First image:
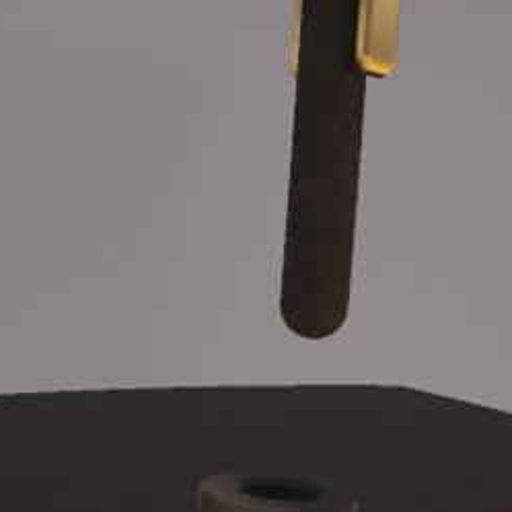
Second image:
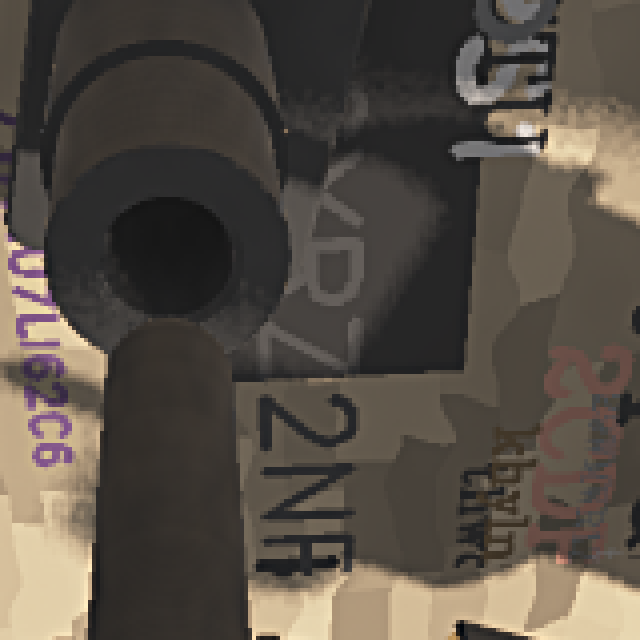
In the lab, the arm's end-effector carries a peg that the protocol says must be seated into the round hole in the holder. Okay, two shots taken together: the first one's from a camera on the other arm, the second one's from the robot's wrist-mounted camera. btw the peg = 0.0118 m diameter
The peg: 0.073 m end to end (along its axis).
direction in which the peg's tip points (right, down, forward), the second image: [-0.01, -0.56, 0.83]
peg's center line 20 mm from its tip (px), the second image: x=168, y=471
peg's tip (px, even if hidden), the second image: x=168, y=350
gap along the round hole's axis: 26.4 mm
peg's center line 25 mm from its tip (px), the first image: x=322, y=195
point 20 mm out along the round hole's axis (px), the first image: x=289, y=374
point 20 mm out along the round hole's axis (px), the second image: x=170, y=354
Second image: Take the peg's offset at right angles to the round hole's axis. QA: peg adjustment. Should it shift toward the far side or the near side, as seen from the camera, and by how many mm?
Far side, 4.2 mm
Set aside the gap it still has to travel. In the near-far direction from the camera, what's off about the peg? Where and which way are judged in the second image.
It's too near the camera.
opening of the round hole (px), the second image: x=167, y=263
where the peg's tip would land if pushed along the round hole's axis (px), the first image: x=297, y=486
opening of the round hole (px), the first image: x=279, y=488
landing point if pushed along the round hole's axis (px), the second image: x=165, y=228
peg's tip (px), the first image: x=311, y=338
